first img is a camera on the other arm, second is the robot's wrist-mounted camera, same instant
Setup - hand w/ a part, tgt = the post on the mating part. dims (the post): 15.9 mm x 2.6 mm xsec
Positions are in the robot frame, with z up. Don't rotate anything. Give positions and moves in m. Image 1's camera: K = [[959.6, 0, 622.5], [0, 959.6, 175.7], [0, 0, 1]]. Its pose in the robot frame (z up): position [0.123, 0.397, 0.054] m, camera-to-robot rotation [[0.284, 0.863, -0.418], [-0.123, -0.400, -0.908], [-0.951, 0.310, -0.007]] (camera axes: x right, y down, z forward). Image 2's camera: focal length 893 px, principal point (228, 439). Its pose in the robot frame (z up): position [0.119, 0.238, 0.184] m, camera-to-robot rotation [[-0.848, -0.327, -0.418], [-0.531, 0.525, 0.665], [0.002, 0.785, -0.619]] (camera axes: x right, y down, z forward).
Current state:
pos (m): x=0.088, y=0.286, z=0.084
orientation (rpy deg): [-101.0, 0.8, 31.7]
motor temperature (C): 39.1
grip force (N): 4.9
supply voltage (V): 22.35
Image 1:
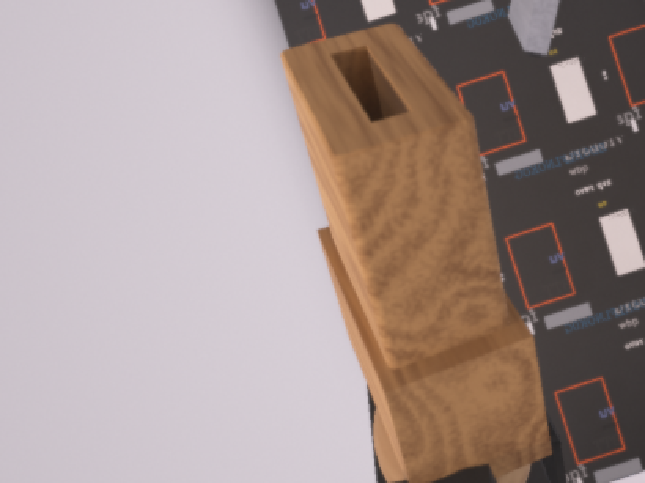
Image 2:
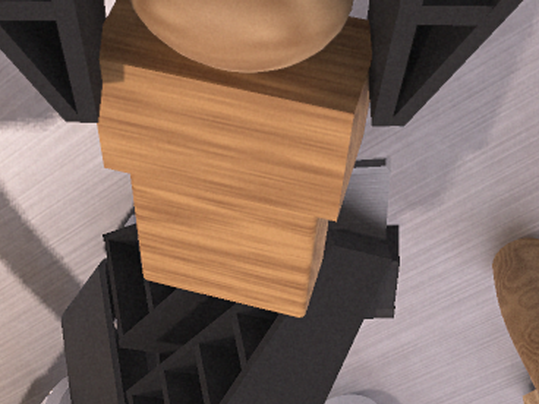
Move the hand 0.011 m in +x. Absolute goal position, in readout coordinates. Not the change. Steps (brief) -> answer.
Now at x=0.088, y=0.286, z=0.084
Move by x=0.011, y=0.000, z=0.000
x: 0.088 + 0.011 = 0.099
y: 0.286 + 0.000 = 0.286
z: 0.084 + 0.000 = 0.084
Answer: x=0.099, y=0.286, z=0.084

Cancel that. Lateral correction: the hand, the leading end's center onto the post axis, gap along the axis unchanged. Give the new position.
x=0.080, y=0.268, z=0.071

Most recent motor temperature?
39.1 C
